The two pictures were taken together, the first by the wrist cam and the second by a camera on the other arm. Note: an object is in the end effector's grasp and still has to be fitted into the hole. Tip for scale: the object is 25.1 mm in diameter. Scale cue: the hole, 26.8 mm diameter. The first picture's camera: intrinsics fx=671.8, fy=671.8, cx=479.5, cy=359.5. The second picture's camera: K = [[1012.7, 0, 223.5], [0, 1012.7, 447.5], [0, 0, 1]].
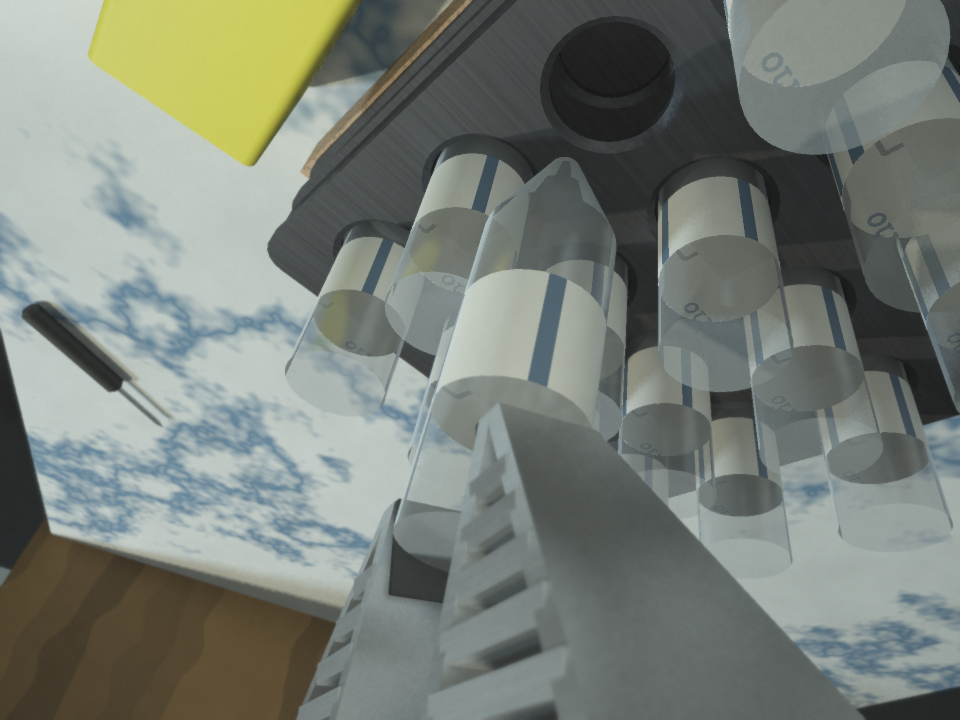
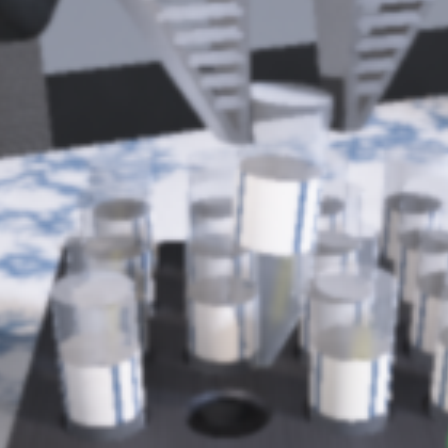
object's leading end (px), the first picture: (565, 169)
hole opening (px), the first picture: (610, 90)
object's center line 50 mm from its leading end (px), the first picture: (523, 360)
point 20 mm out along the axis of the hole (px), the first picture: (606, 139)
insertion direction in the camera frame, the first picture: [0.17, -0.75, 0.65]
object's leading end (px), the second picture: (261, 362)
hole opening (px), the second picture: (226, 413)
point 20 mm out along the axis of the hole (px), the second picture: (225, 359)
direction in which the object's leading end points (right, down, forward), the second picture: [-0.07, 0.84, 0.53]
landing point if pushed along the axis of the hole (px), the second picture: (260, 411)
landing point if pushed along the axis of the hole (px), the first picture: (572, 123)

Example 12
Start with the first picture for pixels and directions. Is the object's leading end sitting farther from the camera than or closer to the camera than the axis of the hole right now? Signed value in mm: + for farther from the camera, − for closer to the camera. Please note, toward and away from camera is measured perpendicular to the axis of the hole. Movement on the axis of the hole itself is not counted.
8

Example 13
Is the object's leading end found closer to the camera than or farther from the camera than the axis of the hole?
farther

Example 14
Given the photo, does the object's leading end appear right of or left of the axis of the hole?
left

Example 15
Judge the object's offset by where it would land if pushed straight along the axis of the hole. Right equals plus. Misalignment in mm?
-7 mm

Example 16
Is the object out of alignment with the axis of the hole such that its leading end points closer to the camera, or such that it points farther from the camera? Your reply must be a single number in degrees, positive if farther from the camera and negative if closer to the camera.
-5

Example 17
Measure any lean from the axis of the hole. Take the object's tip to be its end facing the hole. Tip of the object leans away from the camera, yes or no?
No

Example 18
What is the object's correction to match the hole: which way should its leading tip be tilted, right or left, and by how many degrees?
Left, 2 degrees

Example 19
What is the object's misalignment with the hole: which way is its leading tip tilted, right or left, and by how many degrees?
Right, 2 degrees

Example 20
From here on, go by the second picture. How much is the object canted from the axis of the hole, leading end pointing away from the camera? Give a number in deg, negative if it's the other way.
-2
